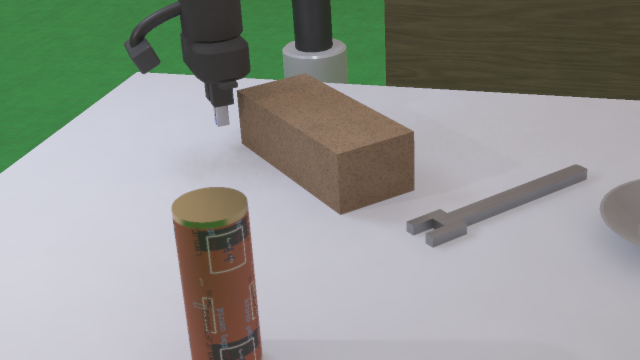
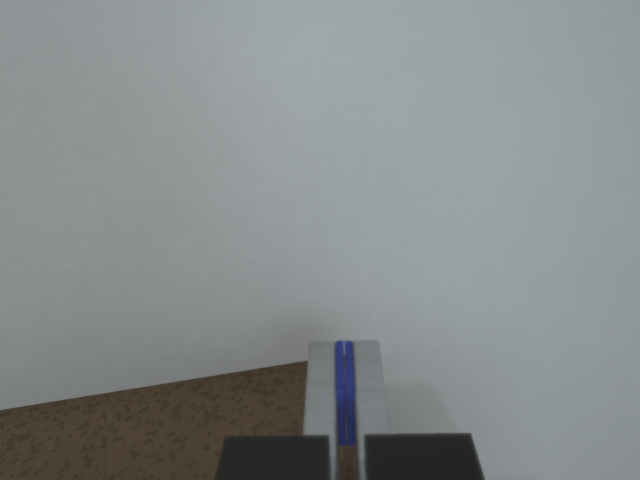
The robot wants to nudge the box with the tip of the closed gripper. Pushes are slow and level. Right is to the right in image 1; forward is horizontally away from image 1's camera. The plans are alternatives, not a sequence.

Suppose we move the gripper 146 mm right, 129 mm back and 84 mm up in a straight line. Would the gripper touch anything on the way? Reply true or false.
true

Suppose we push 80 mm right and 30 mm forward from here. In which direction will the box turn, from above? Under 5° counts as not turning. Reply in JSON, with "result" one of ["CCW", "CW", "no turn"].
{"result": "CW"}

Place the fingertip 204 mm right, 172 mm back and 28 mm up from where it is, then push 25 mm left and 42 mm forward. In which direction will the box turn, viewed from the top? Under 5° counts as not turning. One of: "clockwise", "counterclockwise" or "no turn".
no turn

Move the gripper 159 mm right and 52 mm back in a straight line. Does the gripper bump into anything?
Yes.
